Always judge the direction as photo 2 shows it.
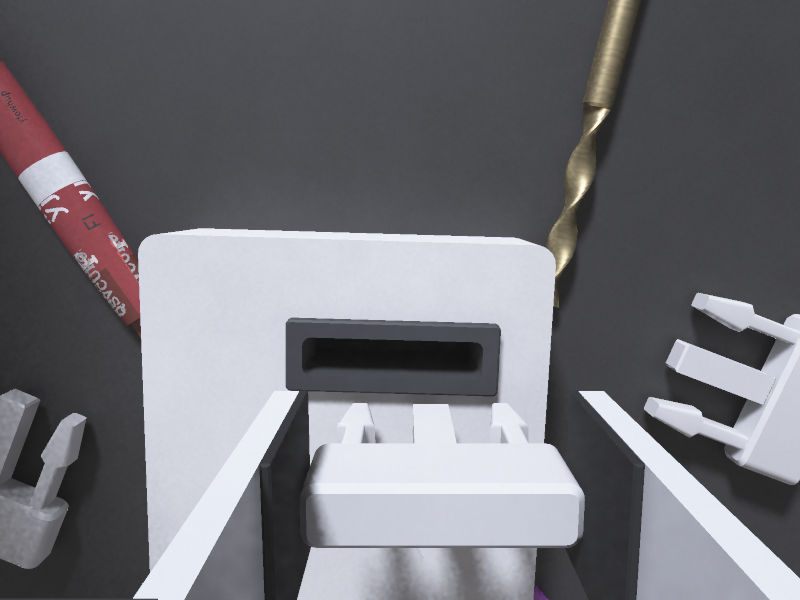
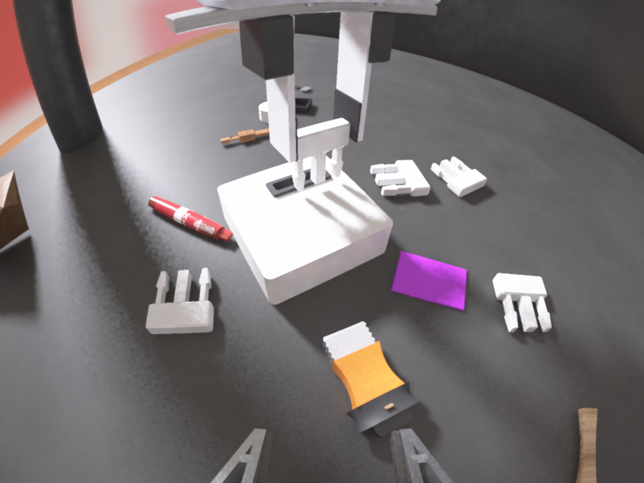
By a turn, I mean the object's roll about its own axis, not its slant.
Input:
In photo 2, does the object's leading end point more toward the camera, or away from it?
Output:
Away
